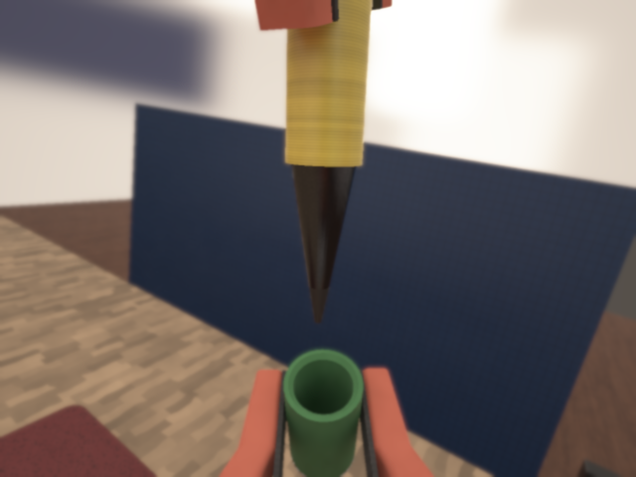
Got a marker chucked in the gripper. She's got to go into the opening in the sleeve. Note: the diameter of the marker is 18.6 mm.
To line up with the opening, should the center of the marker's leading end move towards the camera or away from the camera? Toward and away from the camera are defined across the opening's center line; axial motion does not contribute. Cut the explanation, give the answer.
towards
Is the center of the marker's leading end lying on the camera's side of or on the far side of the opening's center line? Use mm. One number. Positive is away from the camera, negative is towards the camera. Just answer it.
+1
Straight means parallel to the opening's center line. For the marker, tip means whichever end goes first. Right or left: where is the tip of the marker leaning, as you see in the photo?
left
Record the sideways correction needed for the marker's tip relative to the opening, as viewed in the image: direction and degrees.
Right, 2°
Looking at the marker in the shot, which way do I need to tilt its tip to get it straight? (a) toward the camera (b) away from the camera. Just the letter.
b
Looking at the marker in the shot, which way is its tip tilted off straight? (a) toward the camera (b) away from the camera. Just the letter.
a
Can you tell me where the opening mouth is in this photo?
[323, 382]
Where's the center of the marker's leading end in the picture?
[317, 321]
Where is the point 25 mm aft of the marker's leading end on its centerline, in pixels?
[321, 232]
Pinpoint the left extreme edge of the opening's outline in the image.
[293, 382]
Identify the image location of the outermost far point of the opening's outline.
[323, 356]
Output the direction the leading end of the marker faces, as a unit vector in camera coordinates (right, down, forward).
[-0.03, 0.97, 0.26]
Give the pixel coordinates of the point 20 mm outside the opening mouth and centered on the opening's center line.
[323, 341]
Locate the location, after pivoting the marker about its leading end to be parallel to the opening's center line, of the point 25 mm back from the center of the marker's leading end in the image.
[317, 249]
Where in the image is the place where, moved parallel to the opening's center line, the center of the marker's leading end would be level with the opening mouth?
[318, 379]
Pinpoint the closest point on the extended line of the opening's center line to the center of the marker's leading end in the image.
[324, 324]
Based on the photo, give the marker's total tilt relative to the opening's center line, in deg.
21
